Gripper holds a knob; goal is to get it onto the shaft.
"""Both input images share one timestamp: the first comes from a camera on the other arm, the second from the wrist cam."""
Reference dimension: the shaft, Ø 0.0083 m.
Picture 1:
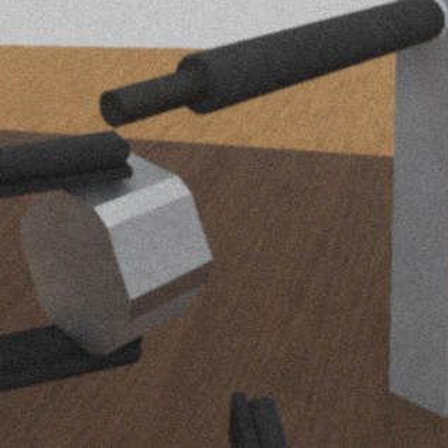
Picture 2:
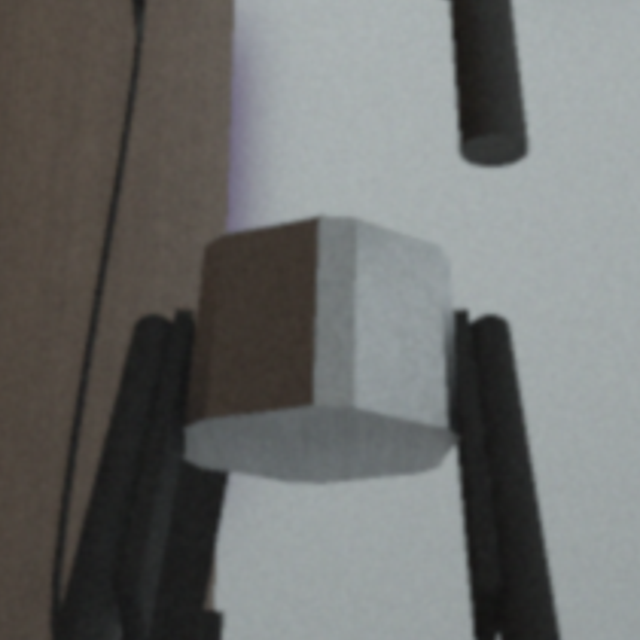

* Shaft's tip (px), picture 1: (111, 109)
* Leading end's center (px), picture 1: (151, 232)
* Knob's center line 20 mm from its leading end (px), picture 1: (72, 266)
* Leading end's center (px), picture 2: (323, 270)
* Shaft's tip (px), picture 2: (494, 151)
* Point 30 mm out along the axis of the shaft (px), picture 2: (519, 428)
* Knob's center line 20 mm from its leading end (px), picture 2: (318, 444)
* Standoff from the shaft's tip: 6.9 mm
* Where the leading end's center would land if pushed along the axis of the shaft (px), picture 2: (325, 218)
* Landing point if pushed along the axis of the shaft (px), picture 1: (176, 221)
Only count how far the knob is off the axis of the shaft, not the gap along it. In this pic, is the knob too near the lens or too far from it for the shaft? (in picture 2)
Too far
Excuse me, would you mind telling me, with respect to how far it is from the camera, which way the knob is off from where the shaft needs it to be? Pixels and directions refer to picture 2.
Too far from the camera
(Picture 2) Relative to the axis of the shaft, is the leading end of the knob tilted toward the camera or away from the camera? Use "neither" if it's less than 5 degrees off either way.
neither
